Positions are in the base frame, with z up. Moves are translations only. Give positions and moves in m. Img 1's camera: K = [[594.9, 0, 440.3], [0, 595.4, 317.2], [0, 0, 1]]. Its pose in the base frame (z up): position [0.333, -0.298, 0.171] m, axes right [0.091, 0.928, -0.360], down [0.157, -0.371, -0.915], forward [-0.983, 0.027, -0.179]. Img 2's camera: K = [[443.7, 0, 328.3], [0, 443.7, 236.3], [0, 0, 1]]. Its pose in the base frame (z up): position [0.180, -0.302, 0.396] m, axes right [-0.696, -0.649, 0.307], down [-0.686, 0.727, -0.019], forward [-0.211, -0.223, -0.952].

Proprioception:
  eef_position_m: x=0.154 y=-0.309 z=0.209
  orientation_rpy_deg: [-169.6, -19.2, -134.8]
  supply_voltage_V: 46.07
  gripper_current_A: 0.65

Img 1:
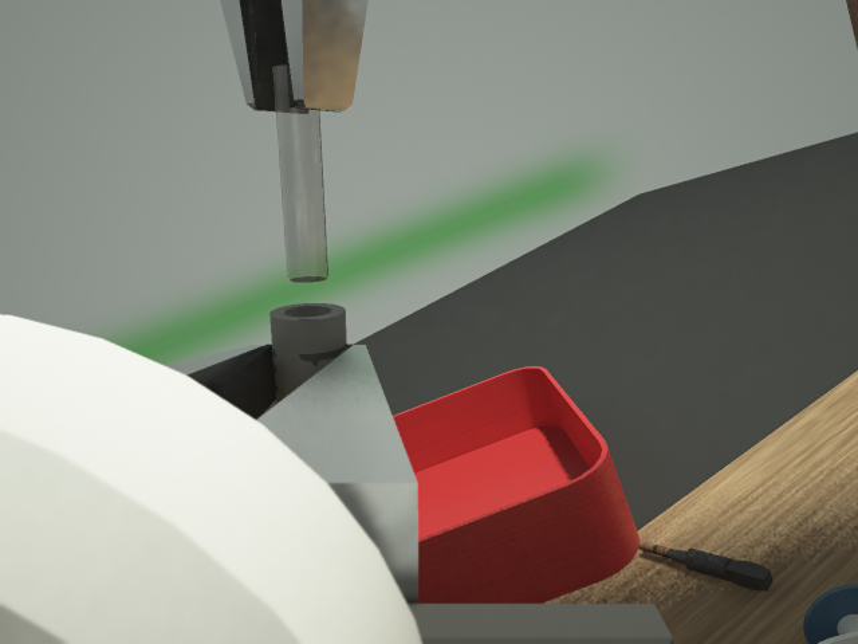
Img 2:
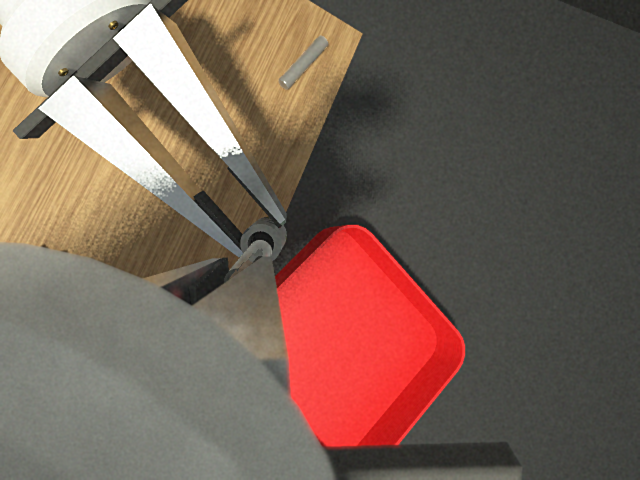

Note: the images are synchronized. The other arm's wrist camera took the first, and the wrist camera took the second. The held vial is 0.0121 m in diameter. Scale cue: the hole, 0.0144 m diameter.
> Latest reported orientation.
[-169.6, -19.2, -134.8]

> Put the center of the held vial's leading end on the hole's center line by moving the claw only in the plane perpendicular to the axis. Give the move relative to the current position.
x=0.002 y=0.000 z=0.000
